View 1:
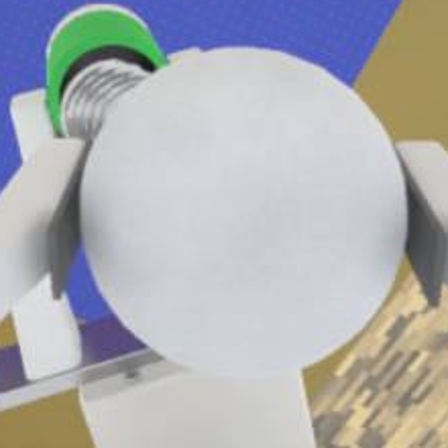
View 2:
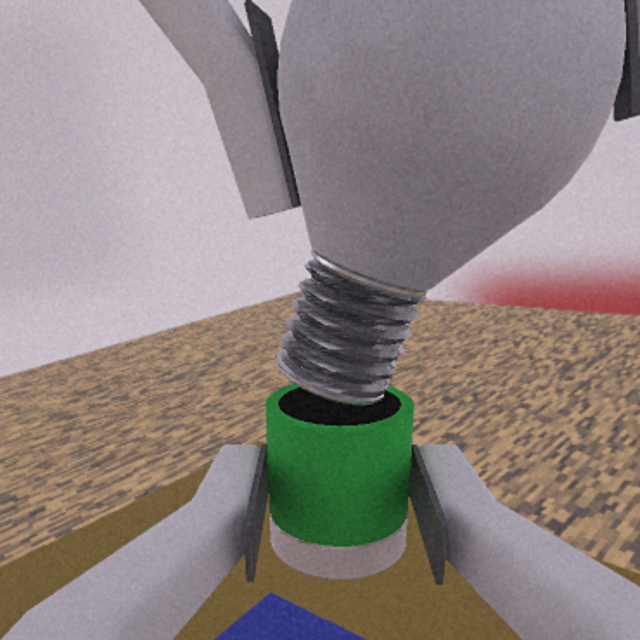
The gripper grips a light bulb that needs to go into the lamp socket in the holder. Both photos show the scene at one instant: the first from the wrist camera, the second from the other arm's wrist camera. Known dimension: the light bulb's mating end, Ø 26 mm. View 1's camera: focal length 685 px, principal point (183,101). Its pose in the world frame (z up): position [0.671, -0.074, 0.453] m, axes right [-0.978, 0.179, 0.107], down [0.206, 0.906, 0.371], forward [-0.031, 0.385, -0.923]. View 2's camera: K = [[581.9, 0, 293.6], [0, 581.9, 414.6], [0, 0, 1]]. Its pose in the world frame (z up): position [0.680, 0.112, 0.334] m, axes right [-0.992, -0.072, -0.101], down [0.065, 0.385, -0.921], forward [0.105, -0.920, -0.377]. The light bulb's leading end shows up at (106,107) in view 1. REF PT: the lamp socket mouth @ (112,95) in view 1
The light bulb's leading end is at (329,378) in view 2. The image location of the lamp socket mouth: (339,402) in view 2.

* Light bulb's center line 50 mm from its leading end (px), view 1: (212,186)
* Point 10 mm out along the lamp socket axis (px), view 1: (116,109)
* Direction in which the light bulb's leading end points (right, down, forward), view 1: [-0.50, -0.30, 0.81]
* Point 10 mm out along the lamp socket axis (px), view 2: (339,359)
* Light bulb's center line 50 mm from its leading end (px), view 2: (418,138)
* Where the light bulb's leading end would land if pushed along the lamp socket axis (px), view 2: (329,402)
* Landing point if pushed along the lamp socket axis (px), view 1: (104,99)
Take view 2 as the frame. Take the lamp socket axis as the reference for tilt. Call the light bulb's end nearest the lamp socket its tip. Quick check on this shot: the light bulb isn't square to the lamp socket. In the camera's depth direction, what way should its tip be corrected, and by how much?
Toward the camera, 3°
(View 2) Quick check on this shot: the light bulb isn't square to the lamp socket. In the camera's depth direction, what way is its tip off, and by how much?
Away from the camera, 3°
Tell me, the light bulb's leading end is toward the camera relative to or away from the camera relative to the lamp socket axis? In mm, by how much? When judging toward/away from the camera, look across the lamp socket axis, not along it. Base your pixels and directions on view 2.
Toward, 0.4 mm
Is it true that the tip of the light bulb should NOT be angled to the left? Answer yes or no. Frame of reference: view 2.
yes
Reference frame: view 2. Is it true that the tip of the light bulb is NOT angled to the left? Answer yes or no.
no
